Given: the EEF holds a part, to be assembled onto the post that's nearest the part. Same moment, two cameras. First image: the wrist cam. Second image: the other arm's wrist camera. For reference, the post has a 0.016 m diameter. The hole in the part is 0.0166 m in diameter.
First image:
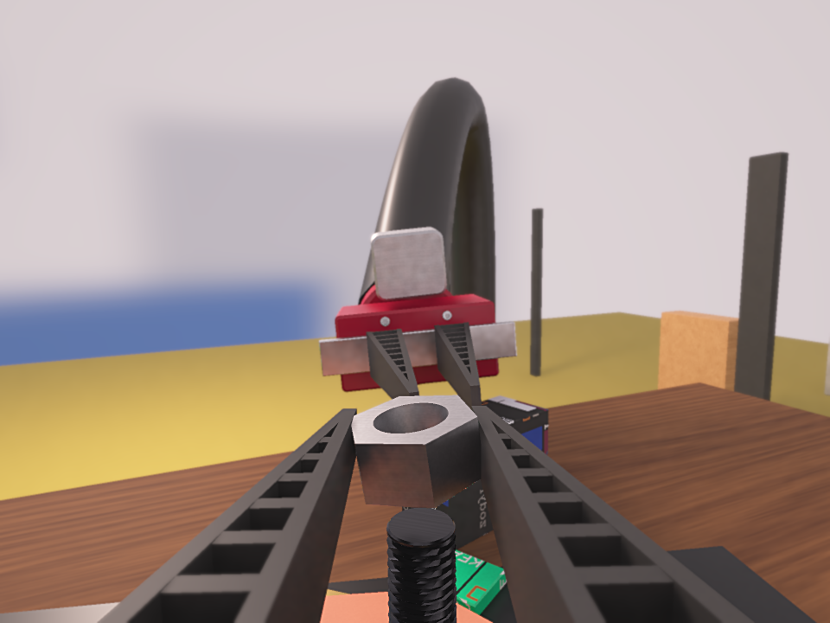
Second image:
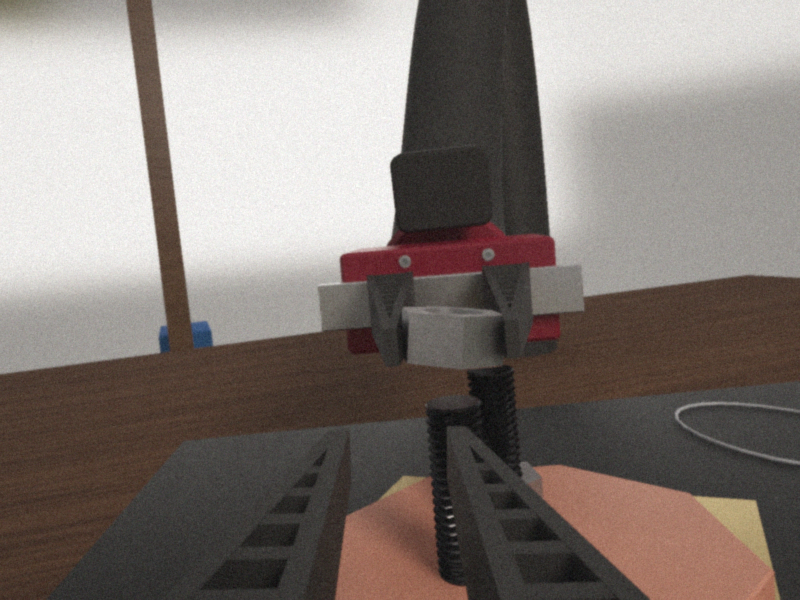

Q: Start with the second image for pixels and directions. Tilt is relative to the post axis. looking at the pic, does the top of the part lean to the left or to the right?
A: right
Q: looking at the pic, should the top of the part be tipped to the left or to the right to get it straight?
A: left
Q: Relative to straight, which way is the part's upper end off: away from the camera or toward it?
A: Its upper end is off away from the camera.
